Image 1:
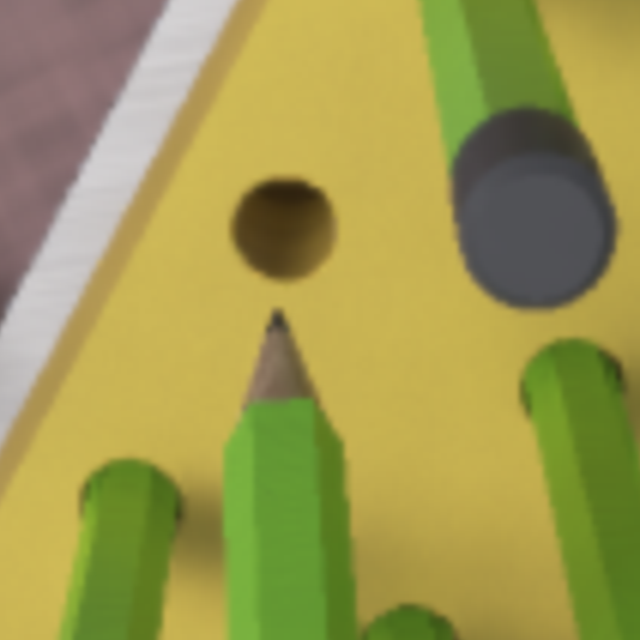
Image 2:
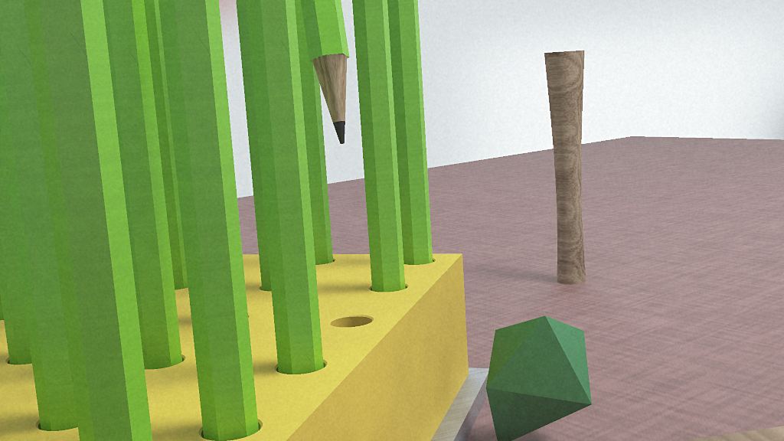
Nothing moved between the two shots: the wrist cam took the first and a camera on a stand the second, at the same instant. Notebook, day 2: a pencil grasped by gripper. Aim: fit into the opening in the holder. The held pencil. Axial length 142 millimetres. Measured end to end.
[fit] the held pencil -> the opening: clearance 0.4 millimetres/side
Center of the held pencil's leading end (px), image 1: (277, 313)
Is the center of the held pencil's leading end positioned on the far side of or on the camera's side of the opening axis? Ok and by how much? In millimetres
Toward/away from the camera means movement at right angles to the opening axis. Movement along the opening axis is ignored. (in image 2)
4.6 mm to the camera's side
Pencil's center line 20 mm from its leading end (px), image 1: (283, 443)
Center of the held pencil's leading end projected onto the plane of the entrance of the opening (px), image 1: (283, 183)
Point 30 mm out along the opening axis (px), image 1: (282, 318)
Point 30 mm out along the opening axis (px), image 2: (342, 200)
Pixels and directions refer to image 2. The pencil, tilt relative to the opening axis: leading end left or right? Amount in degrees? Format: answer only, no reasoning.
4° right
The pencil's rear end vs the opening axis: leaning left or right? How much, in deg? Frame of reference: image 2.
4° left
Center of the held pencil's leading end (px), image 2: (342, 143)
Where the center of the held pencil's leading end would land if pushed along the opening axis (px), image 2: (355, 325)
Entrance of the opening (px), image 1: (285, 230)
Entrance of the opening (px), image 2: (351, 320)
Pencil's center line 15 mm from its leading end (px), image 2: (332, 80)
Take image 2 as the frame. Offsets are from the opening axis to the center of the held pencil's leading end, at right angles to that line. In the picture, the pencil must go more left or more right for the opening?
More left
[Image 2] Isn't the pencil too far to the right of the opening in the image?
Yes
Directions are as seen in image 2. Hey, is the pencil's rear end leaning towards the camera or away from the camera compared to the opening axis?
Away
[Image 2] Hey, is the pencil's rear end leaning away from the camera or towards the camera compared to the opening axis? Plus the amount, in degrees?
13° away
